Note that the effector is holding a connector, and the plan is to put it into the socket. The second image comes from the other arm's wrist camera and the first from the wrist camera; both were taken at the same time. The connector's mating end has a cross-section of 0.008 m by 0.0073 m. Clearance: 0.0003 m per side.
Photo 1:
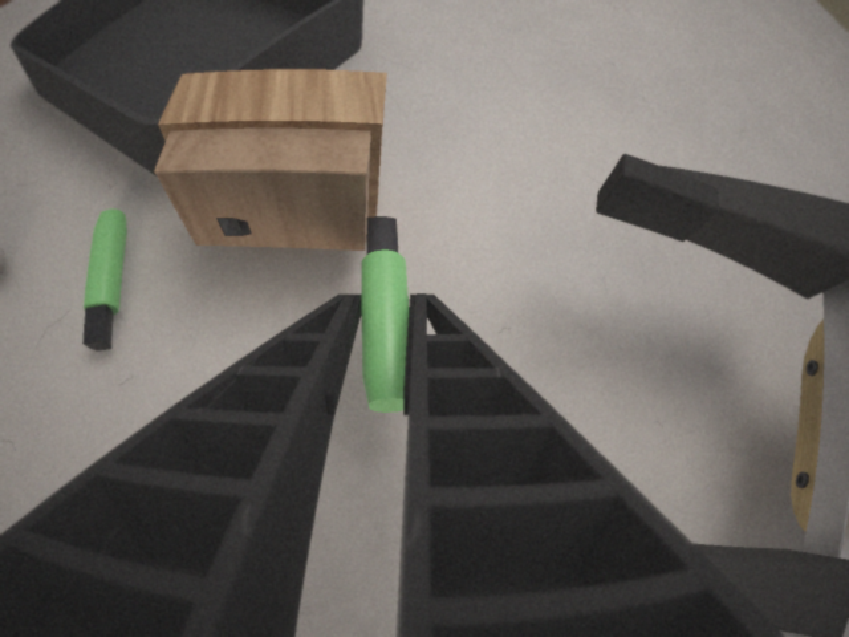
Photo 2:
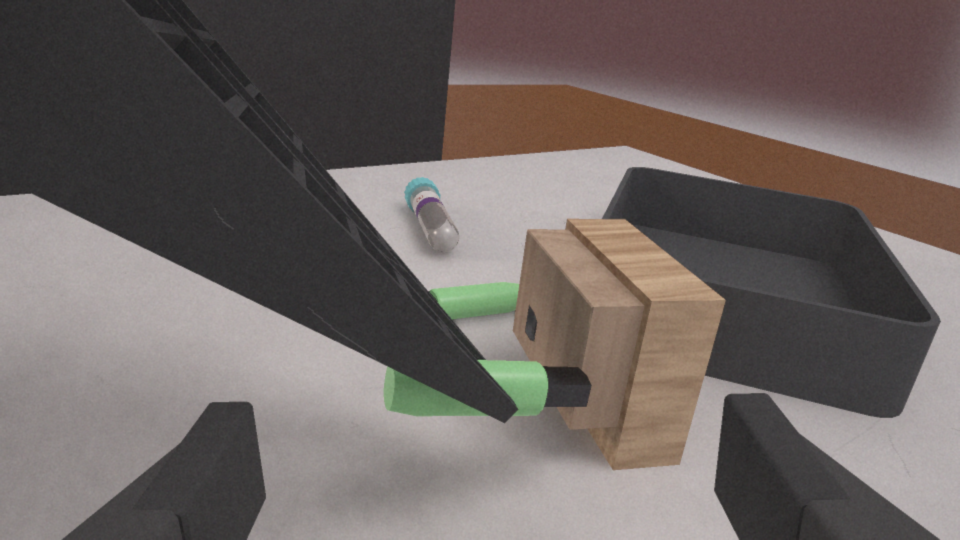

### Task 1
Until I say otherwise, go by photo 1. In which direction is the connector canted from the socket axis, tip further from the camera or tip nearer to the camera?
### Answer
Further
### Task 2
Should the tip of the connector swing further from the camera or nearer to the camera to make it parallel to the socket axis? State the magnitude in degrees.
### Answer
7° nearer
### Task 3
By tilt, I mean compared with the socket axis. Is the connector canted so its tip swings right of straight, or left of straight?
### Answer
Left
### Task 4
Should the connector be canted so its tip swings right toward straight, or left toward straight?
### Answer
Right
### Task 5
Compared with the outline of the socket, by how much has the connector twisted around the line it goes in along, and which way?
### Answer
Anticlockwise, 7°.
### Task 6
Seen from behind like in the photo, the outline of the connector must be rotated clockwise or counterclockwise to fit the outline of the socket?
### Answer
clockwise
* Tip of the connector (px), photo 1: [382, 225]
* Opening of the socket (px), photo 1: [234, 227]
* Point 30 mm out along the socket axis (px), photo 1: [214, 332]
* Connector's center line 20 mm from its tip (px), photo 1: [384, 293]
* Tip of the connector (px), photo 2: [582, 389]
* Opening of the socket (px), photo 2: [531, 324]
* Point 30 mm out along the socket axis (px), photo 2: [430, 327]
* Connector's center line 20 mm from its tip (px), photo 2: [505, 388]
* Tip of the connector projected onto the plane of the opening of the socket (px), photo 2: [585, 388]
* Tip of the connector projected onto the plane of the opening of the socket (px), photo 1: [382, 223]
